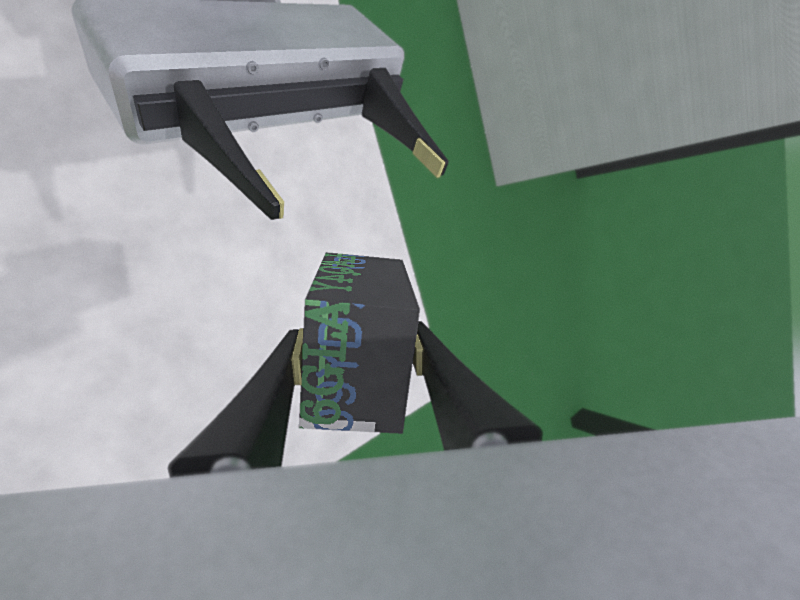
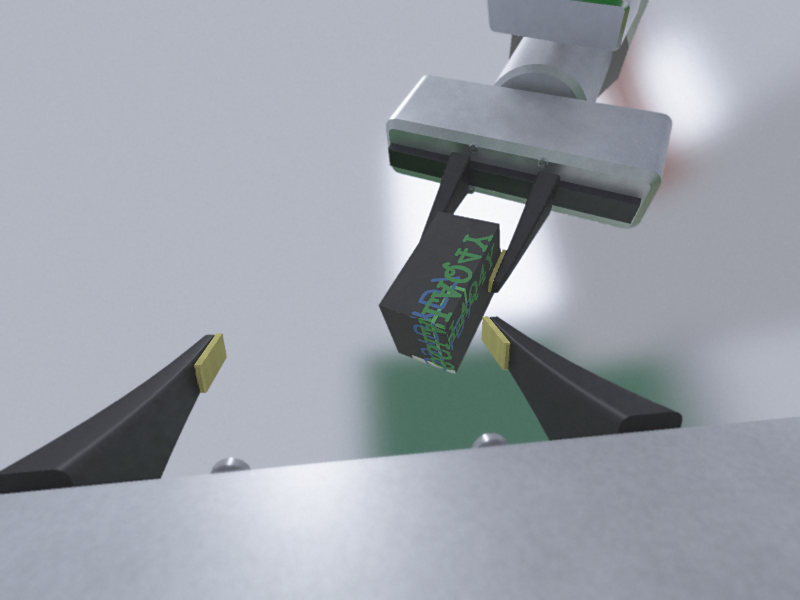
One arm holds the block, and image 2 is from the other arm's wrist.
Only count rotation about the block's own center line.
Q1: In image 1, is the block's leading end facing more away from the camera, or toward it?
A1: Away
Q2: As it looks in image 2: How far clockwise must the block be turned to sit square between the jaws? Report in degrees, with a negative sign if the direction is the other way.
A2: 8
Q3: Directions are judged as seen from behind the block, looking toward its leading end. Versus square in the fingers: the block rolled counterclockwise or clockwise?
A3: Clockwise
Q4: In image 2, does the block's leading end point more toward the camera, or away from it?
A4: Toward
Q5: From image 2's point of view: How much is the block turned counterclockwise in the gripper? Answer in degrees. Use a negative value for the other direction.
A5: 8
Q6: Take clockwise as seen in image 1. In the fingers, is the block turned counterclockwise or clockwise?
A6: Clockwise
